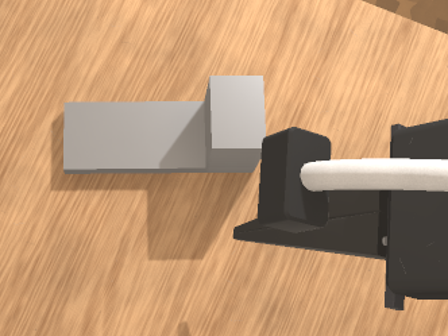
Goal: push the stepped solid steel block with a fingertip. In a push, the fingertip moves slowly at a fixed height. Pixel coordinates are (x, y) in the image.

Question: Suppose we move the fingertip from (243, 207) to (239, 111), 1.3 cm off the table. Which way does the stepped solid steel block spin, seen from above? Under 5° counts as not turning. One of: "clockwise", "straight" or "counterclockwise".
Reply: counterclockwise
